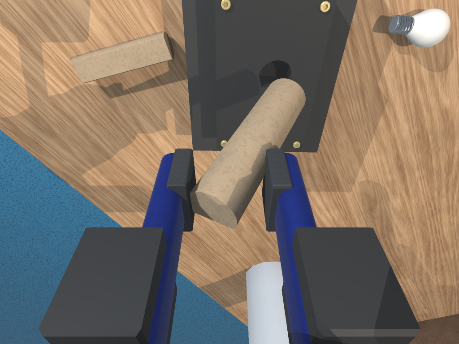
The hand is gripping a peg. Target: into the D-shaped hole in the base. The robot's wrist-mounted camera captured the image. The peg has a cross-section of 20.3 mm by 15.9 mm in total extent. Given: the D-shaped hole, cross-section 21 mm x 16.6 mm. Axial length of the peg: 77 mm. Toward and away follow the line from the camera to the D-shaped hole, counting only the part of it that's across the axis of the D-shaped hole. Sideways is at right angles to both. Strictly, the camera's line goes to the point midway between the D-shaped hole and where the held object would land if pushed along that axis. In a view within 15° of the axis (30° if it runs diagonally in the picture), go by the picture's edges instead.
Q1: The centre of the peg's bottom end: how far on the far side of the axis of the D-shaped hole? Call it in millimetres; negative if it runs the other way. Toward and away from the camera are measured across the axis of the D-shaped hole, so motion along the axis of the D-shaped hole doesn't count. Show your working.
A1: Tip at (285, 96), D-shaped hole at (276, 77)
Gap along the axis ≈ 35.0 mm
Pushed straight in, it lands at (277, 70)
Its miss has a component of 6.4 px nearer to the camera
Scale that way ≈ 1.58 px/mm
Offset = 6.4 / 1.58 = 4.1 mm
=> -4.1
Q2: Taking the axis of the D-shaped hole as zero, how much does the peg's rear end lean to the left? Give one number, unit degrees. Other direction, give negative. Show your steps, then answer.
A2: Tip at (285, 96)
50 mm back along its center line: (243, 161)
If it were straight, that would be at (305, 157)
The difference has a component of 61.0 px to the left
At about 2.57 px/mm, that's 61.0 / 2.57 = 23.7 mm
Its rear end leans asin(23.7 / 50) = 28° that way, so its tip points to the right
=> 28
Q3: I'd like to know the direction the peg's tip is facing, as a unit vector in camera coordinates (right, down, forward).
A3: [0.45, -0.68, 0.58]
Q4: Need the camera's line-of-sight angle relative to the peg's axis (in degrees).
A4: 37°
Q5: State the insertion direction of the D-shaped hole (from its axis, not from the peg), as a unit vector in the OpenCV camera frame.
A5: [0.00, -0.65, 0.76]
